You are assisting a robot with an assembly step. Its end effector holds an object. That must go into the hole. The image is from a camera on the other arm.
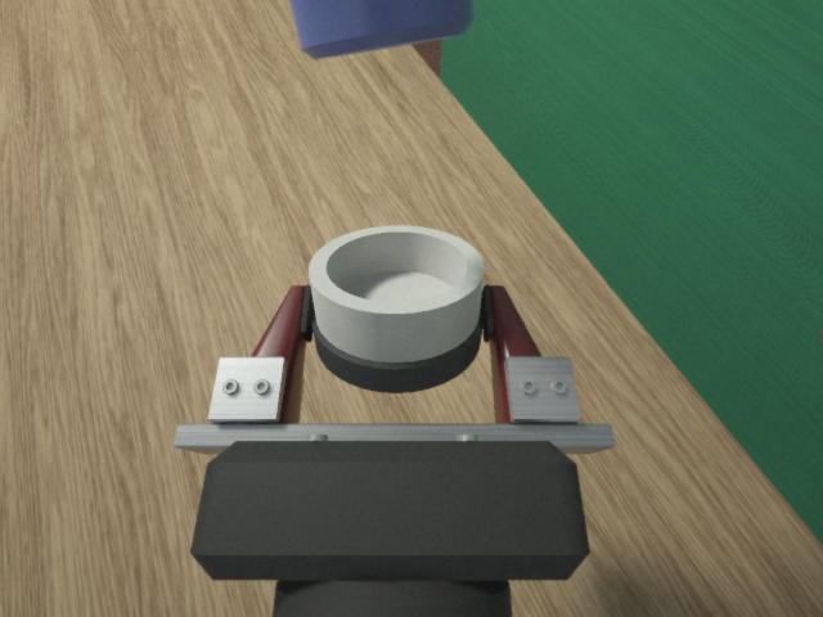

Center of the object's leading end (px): [388, 47]
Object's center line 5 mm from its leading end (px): [384, 18]
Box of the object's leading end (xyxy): [313, 34, 464, 59]
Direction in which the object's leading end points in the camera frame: [0.14, 0.84, 0.52]
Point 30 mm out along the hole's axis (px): [394, 157]
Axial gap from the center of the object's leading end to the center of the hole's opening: 53.6 mm
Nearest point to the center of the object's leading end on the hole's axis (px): [391, 45]
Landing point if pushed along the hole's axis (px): [394, 270]

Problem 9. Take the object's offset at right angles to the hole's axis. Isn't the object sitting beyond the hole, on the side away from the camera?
No

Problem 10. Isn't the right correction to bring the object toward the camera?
No

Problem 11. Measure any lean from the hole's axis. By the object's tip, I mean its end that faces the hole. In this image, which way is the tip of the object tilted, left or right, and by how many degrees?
Right, 7.9 degrees

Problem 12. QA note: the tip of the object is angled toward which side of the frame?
Right

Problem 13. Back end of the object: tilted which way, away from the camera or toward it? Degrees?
Away from the camera, 4.6°
